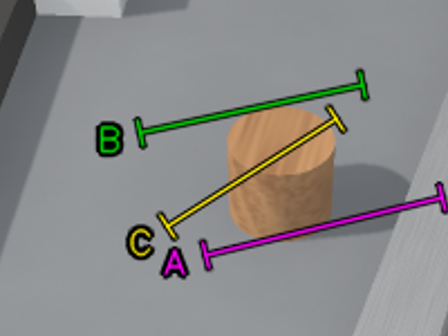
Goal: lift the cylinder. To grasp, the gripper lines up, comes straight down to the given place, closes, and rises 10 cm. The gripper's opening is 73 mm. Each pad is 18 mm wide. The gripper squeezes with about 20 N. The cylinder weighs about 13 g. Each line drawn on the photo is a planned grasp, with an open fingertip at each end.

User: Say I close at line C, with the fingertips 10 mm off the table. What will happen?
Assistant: It's held firmly, and lifts cleanly.
